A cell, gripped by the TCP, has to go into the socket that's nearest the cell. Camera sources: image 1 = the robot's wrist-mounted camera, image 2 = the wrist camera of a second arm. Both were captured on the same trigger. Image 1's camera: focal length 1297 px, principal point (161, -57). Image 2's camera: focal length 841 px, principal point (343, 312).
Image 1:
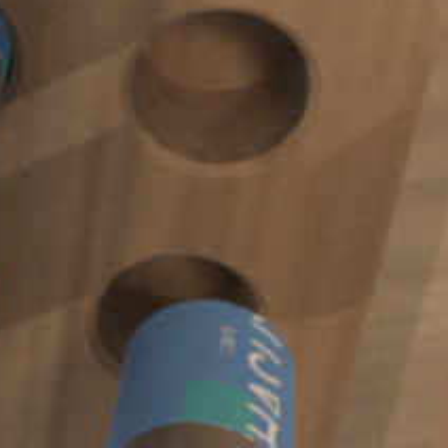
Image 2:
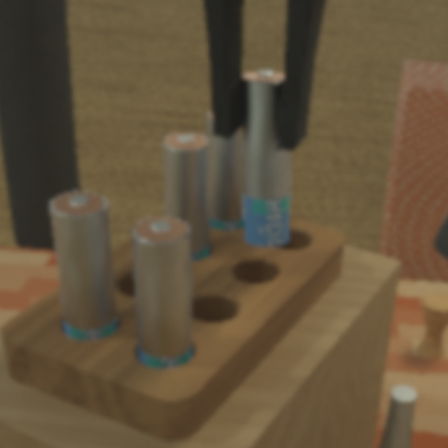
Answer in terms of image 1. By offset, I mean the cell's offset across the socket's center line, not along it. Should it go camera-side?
No.
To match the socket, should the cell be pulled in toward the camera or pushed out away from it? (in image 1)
Pushed out
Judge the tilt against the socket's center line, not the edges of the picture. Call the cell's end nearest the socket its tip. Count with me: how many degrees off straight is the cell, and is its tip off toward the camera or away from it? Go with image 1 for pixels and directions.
7.4 degrees, away from the camera.
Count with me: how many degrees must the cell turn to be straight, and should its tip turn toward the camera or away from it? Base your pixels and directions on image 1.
7.4 degrees, toward the camera.
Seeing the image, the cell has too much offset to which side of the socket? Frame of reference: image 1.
The right
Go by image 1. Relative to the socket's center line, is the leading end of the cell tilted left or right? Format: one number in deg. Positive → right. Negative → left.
+5.2
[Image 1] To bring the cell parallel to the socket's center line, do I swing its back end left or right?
right
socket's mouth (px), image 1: (178, 327)
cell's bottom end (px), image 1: (208, 372)
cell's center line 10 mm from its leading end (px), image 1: (202, 434)
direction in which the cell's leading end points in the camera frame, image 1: [0.09, -0.30, 0.95]
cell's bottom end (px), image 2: (267, 239)
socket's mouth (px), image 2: (254, 269)
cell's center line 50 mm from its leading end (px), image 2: (266, 116)
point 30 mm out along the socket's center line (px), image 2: (256, 204)
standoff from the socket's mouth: 13 mm
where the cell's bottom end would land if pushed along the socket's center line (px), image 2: (265, 265)
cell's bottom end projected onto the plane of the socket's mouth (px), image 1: (205, 293)
